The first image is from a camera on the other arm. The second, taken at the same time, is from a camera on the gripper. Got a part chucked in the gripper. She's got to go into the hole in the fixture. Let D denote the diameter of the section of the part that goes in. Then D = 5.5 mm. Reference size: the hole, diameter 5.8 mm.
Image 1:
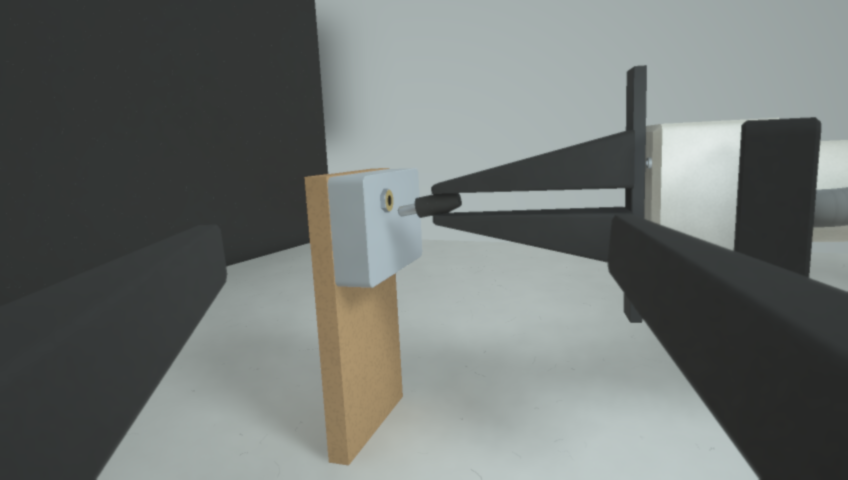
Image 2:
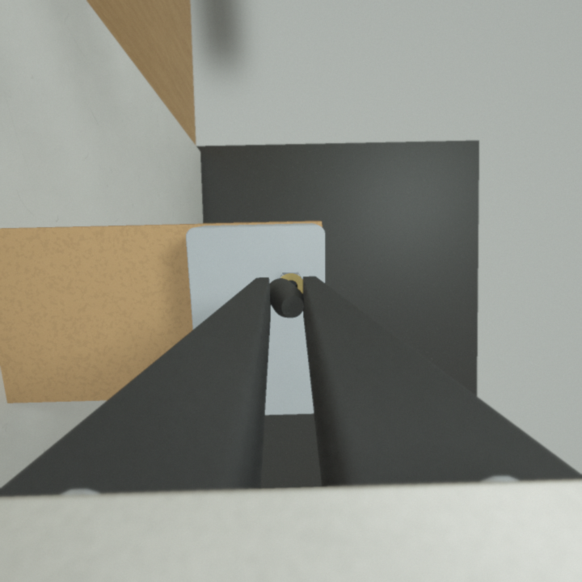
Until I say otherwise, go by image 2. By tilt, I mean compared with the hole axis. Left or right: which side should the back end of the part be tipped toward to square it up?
Left
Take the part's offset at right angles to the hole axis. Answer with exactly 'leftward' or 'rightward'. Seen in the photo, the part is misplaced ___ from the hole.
leftward
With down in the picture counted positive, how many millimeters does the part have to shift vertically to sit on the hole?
1 mm
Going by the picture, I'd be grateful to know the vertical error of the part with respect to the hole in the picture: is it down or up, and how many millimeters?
Up, 1 mm
